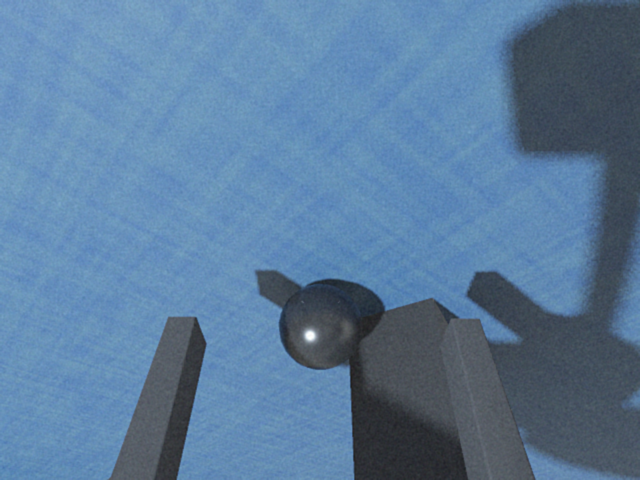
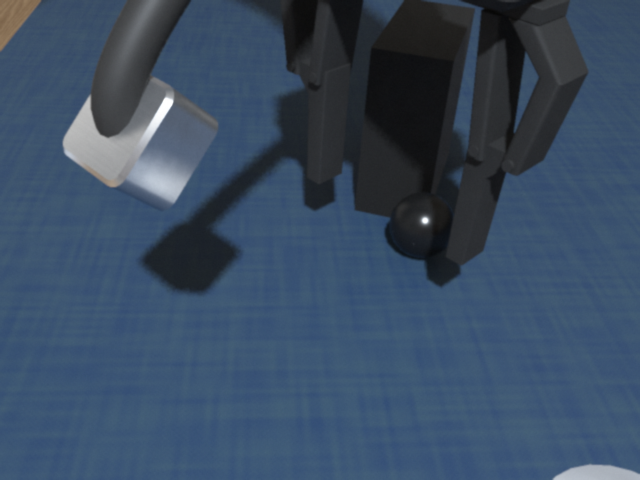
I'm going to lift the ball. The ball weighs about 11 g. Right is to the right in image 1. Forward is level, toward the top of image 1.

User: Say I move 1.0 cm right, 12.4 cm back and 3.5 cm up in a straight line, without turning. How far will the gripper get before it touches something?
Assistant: About 2.1 cm
